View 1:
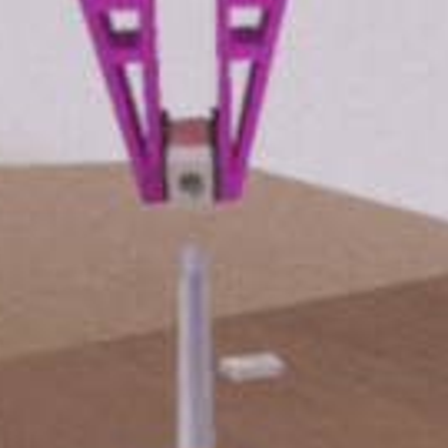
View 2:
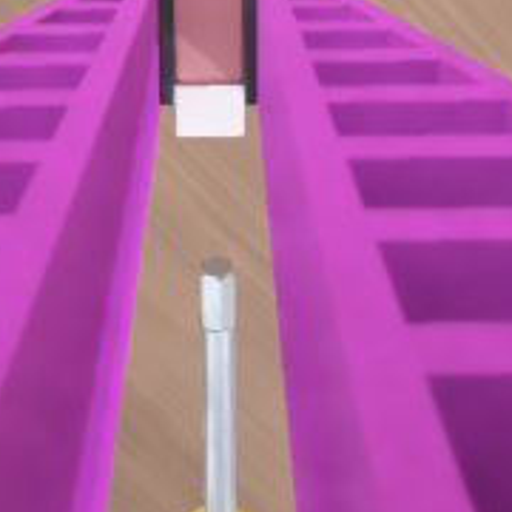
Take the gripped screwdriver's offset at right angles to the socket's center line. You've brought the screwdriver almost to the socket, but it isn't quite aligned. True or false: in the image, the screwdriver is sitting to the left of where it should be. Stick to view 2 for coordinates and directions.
False

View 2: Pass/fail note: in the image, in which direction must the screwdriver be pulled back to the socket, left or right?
Left

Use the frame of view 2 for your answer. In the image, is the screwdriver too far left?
No

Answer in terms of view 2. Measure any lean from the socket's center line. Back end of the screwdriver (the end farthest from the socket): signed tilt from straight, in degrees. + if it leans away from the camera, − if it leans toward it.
2°

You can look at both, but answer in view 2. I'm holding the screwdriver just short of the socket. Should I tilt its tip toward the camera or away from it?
Away from the camera.

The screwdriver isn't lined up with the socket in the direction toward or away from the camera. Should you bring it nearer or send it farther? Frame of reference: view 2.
Nearer

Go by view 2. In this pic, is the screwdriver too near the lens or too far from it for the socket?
Too far

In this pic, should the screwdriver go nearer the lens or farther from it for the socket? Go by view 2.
Nearer
